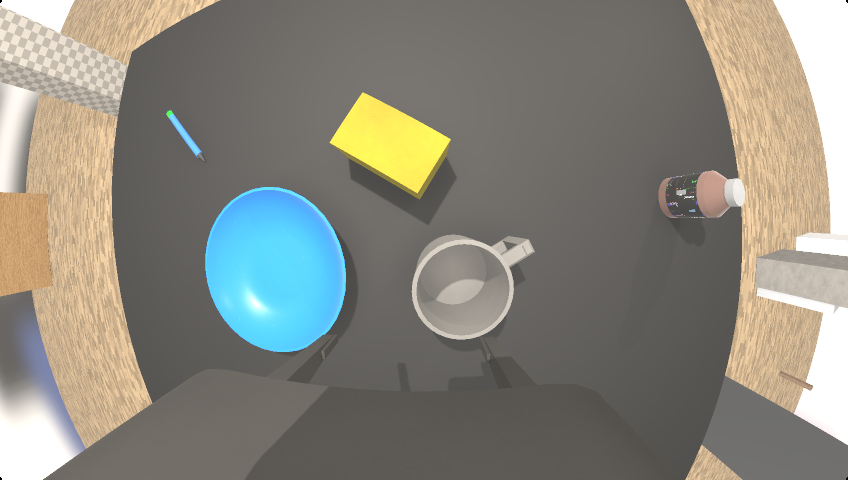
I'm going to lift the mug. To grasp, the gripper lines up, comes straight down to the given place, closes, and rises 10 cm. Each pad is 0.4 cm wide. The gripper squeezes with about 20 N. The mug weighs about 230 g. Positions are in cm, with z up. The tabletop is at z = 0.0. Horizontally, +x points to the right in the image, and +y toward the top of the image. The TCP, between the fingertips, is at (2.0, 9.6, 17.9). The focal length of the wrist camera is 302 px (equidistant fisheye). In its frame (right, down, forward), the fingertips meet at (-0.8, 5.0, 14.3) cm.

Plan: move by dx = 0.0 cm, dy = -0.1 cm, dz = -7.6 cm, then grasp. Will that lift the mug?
No

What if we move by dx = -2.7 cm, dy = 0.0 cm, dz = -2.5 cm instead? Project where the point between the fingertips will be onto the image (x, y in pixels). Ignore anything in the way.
(363, 323)

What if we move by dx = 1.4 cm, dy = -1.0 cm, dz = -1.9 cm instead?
(434, 344)

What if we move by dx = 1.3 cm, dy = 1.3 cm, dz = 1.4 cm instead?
(433, 326)

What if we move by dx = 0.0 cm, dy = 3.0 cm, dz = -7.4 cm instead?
(413, 262)

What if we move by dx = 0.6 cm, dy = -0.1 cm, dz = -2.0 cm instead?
(421, 329)

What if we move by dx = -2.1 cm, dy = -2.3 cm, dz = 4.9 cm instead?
(345, 437)

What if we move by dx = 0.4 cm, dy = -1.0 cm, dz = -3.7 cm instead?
(417, 334)
